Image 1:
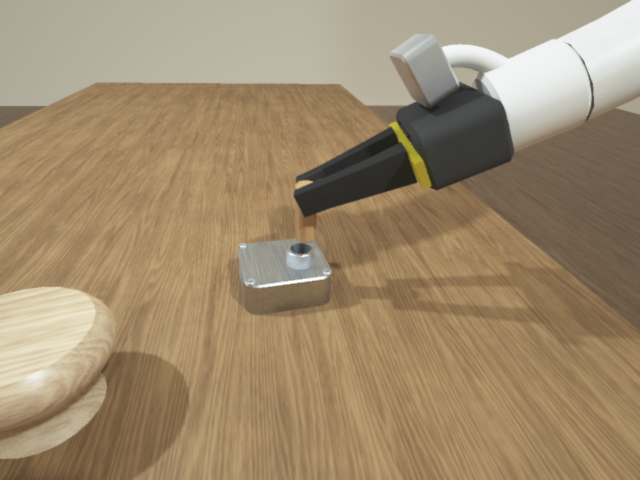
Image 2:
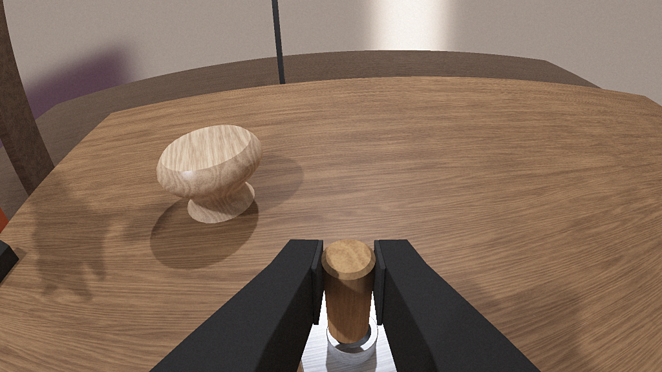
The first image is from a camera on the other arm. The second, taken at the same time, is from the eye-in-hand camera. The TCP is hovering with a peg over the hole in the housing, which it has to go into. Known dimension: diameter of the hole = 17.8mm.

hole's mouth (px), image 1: [300, 248]
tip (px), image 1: [305, 238]
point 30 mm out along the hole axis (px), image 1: [301, 216]
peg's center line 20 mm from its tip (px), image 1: [305, 216]
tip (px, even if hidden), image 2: [348, 327]
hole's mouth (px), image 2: [352, 330]
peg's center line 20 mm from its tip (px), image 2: [348, 303]
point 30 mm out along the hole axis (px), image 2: [353, 296]
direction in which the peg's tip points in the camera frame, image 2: [0.04, 0.81, 0.59]
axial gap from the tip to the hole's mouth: 0.011 m
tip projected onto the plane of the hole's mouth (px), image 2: [348, 337]
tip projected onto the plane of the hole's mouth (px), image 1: [305, 249]

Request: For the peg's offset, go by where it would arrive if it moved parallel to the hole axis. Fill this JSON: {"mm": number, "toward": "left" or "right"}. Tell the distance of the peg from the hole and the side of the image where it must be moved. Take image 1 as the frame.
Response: {"mm": 4, "toward": "left"}

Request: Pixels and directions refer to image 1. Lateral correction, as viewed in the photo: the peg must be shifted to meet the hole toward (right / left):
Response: Left

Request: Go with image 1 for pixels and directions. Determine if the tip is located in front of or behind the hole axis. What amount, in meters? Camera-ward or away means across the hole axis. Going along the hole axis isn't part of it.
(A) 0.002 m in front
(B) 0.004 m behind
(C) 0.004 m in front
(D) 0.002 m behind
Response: A

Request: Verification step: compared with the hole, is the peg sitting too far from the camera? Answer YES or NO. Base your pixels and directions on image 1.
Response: NO

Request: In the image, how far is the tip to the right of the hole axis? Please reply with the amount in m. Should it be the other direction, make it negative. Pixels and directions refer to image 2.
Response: -0.002

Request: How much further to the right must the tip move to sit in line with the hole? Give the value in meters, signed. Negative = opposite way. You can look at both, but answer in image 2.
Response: 0.002
